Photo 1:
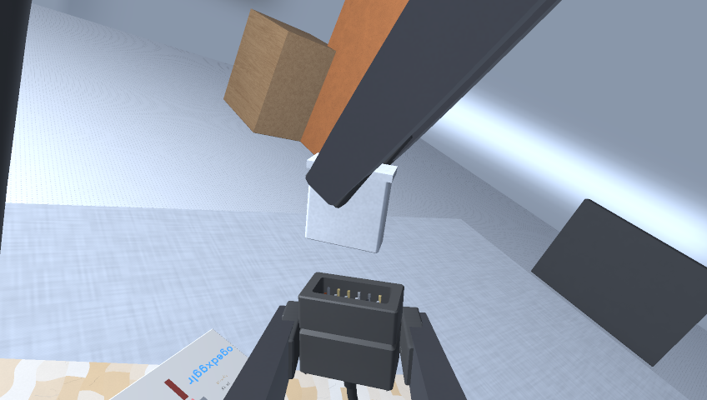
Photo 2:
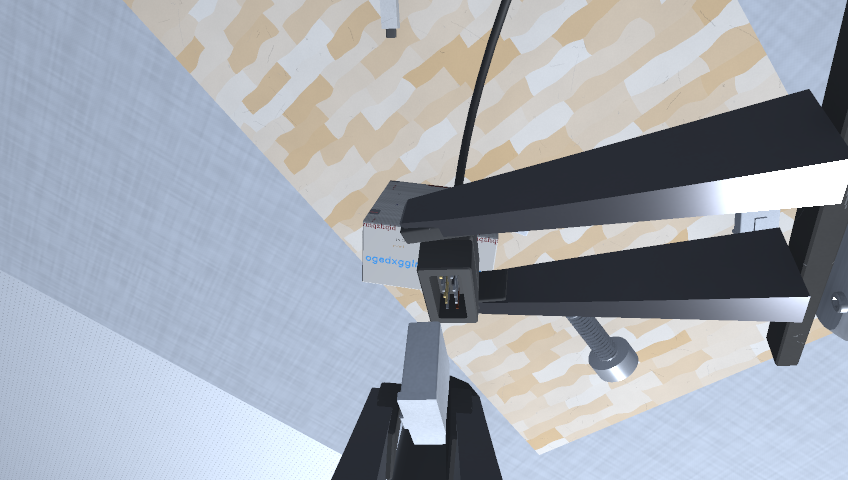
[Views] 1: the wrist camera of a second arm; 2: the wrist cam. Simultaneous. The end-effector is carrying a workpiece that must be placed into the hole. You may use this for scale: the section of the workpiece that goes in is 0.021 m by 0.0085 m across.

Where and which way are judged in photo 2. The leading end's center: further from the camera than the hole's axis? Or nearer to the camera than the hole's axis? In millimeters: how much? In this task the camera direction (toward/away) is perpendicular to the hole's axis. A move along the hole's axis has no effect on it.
4.9 mm further

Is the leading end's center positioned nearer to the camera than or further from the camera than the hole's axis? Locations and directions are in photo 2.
Further

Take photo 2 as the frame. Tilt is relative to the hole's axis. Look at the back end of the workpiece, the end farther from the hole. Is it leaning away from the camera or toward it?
Toward it

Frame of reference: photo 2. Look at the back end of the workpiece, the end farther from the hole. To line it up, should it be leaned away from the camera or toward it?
Away

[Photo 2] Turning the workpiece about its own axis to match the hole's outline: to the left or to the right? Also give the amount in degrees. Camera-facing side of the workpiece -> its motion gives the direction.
1 degree right

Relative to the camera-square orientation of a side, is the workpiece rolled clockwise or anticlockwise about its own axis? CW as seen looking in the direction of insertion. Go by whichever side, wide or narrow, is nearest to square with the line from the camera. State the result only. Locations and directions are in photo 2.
Anticlockwise

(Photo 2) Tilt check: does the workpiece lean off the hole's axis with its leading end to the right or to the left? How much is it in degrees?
1 degree left

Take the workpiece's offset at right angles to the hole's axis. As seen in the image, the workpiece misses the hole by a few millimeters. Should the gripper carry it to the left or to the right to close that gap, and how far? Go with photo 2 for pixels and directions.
To the right, 4.3 mm

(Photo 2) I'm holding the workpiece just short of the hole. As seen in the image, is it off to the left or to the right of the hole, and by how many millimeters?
To the left, 4.3 mm

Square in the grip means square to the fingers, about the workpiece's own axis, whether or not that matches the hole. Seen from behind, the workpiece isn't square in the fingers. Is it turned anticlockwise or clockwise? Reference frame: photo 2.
anticlockwise

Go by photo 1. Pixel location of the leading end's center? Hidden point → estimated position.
(344, 239)

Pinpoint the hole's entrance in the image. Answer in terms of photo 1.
(352, 289)

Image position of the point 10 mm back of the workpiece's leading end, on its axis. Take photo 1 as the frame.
(348, 207)

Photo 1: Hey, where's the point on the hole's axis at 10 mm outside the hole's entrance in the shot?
(353, 257)

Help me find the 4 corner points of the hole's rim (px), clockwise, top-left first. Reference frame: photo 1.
(321, 277), (392, 287), (387, 304), (311, 291)

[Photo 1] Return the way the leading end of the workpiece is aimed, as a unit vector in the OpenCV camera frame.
[-0.11, 0.93, 0.36]

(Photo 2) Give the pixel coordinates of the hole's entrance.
(449, 298)

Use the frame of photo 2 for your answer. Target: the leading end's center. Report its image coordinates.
(430, 344)

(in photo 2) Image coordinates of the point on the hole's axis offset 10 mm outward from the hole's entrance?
(447, 329)

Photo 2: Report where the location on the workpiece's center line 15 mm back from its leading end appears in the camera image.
(426, 394)

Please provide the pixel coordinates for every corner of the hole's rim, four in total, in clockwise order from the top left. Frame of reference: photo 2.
(428, 276), (460, 275), (467, 318), (438, 318)

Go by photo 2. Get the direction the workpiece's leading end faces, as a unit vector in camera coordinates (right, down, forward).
[0.07, -0.68, 0.73]

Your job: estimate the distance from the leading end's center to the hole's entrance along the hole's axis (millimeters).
12.5

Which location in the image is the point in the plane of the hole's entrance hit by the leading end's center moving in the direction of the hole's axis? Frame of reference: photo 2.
(433, 306)

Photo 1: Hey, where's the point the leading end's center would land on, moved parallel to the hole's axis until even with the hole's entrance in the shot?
(343, 279)

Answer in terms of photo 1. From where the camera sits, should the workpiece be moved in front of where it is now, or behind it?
in front

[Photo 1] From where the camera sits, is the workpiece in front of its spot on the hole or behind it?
behind
